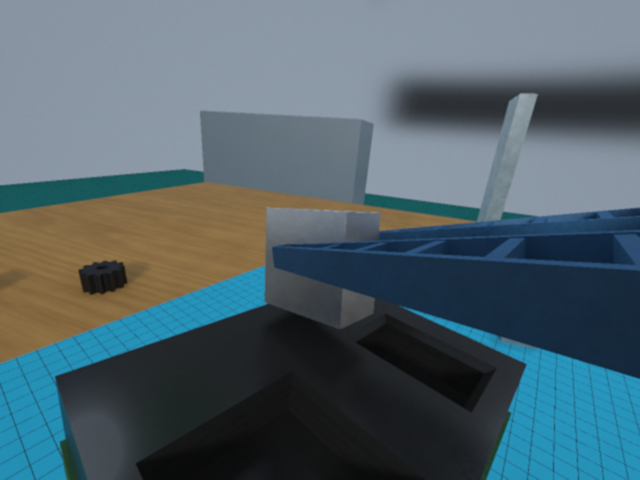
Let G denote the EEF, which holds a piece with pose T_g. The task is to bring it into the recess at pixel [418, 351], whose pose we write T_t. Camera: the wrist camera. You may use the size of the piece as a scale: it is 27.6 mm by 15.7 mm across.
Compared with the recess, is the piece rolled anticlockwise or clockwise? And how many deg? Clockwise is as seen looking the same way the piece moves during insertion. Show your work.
Across its leading end, its midline runs from (283, 297) to (358, 321)
Matched to the recess, that would run from (285, 296) to (357, 321)
So it's rolled about 2° anticlockwise
Answer: 2° anticlockwise
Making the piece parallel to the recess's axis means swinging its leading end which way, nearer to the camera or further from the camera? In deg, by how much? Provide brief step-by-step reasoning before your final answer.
If it were straight, the piece would be seen about 62° from end-on
It's seen about 71° from end-on
Its rear end leans 71 - 62 = 9° further from the camera, so its leading end points nearer to the camera
Answer: 9° further
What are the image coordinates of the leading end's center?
(317, 307)
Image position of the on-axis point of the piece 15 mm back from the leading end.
(319, 256)
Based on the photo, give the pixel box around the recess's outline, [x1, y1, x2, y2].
[354, 317, 486, 402]
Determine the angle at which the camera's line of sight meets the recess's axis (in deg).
58
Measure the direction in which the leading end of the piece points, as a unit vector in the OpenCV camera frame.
[-0.04, 0.99, 0.14]
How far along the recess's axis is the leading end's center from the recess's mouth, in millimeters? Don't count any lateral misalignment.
5.7 mm
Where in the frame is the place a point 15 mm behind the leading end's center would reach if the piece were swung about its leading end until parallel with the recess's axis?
(323, 258)
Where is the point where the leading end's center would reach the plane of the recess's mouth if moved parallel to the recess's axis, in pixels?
(314, 325)
